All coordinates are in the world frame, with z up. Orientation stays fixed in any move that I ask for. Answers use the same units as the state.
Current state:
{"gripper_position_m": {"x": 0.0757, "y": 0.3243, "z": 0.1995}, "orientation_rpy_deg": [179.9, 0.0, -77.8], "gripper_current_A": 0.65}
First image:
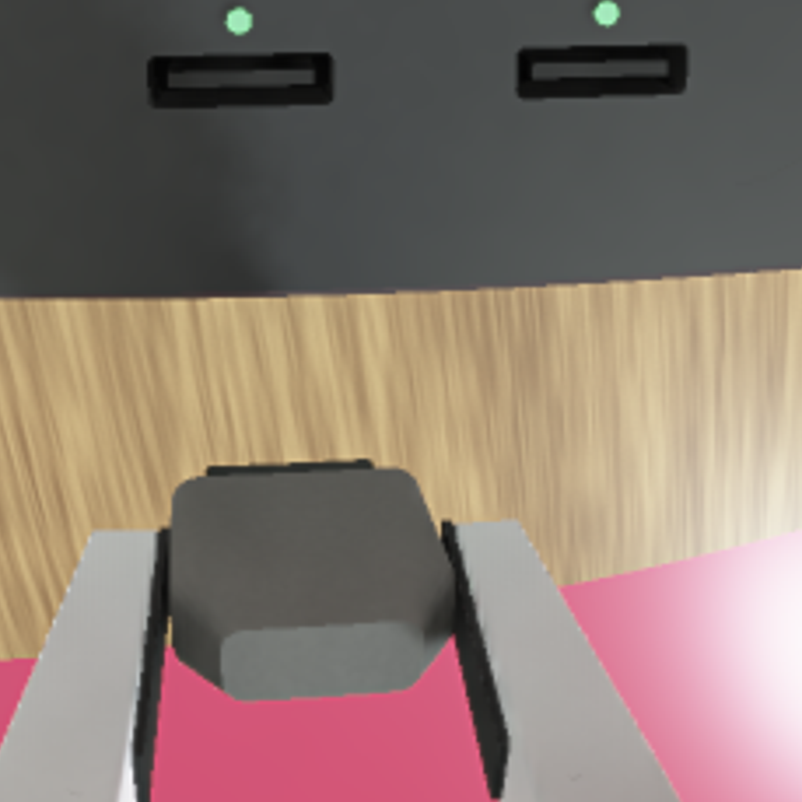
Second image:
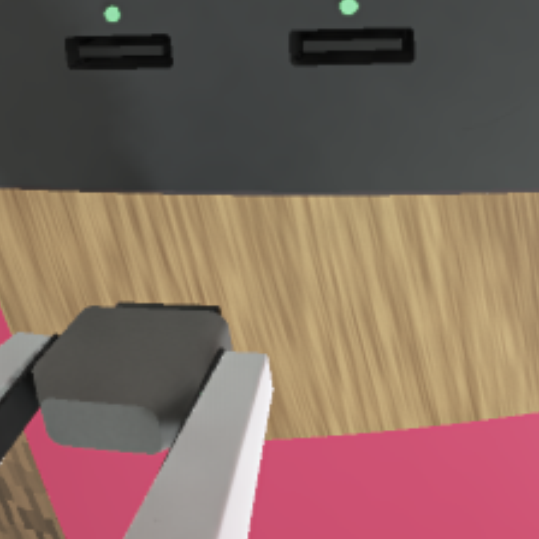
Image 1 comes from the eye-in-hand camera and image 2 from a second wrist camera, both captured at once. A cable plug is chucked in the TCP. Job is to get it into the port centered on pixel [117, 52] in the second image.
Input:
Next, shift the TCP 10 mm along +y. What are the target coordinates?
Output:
{"x": 0.0757, "y": 0.3343, "z": 0.1995}
